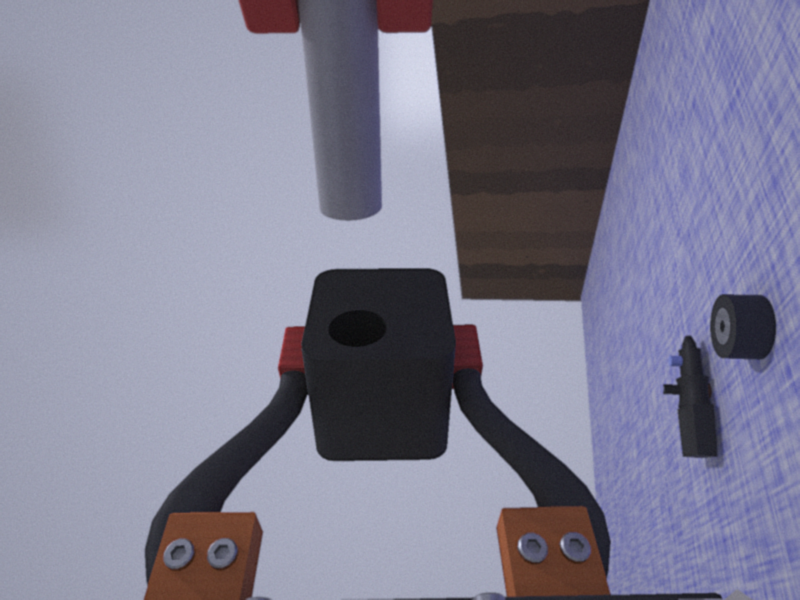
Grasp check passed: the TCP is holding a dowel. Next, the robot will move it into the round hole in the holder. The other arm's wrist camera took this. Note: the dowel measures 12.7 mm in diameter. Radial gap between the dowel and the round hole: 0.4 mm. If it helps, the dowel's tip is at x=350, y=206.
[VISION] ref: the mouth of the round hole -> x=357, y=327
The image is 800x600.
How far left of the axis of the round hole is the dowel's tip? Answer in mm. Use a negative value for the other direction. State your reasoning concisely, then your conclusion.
Tip at x=350, y=206, round hole at x=357, y=327
Gap along the axis ≈ 29.2 mm
Pushed straight in, it lands at x=357, y=320
Its miss has a component of 0.5 px right
Scale that way ≈ 4.32 px/mm
Offset = 0.5 / 4.32 = 0.1 mm
Answer: -0.1

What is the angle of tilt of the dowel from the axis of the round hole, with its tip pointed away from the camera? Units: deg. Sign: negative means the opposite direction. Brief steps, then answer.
Tip at x=350, y=206
30 mm back along its center line: x=340, y=42
If it were straight, that would be at x=340, y=42
The difference has a component of 0.0 px towards the camera
At about 1.12 px/mm, that's 0.0 / 1.12 = 0.0 mm
Its tail end leans asin(0.0 / 30) = 0° that way
Answer: 0

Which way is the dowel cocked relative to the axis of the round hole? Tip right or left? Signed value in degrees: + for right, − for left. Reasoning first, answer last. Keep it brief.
Tip at x=350, y=206
30 mm back along its center line: x=340, y=42
If it were straight, that would be at x=340, y=42
The difference has a component of 0.0 px left
At about 5.97 px/mm, that's 0.0 / 5.97 = 0.0 mm
Its tail end leans asin(0.0 / 30) = 0° that way
Answer: 0

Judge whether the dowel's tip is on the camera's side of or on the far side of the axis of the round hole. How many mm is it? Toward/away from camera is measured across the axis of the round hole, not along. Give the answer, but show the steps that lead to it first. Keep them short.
Tip at x=350, y=206, round hole at x=357, y=327
Gap along the axis ≈ 29.2 mm
Pushed straight in, it lands at x=357, y=320
Its miss has a component of 7.6 px away from the camera
Scale that way ≈ 2.68 px/mm
Offset = 7.6 / 2.68 = 2.8 mm
Answer: 2.8 mm to the far side

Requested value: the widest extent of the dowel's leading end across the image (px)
63

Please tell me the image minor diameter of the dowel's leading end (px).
28

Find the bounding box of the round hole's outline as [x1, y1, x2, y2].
[328, 310, 386, 346]

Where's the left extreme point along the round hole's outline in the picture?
x=328, y=329

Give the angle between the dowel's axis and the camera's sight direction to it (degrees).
64

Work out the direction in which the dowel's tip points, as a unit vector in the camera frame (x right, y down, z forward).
[0.00, 0.81, 0.59]
